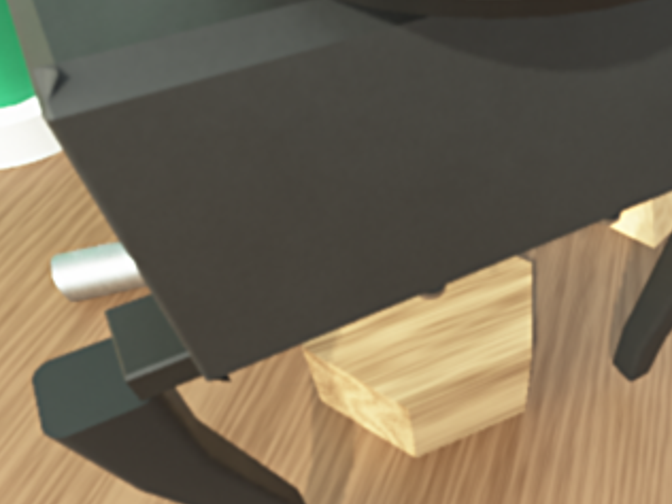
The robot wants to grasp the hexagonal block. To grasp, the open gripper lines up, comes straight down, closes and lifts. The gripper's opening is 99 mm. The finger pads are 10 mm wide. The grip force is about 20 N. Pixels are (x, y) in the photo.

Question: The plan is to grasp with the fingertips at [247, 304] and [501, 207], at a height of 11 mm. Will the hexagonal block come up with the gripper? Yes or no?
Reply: No
